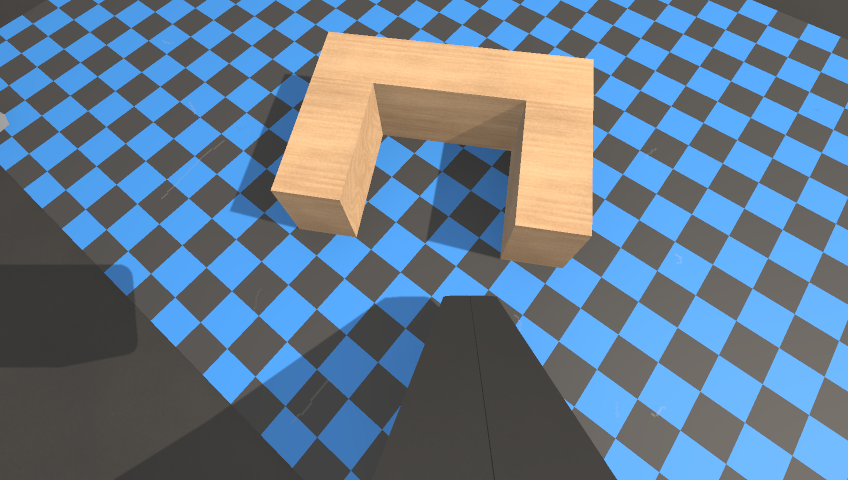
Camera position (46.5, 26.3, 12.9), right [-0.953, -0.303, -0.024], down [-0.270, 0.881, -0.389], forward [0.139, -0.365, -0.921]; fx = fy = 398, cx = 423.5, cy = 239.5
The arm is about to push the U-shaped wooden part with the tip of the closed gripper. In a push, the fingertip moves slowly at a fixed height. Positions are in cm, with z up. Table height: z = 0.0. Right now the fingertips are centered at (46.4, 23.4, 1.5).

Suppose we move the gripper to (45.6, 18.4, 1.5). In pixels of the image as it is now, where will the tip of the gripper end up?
(529, 172)

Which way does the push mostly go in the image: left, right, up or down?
up

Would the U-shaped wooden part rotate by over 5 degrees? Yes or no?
Yes

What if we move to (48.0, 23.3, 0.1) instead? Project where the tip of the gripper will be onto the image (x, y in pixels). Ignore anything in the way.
(418, 300)

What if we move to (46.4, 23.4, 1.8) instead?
(469, 304)
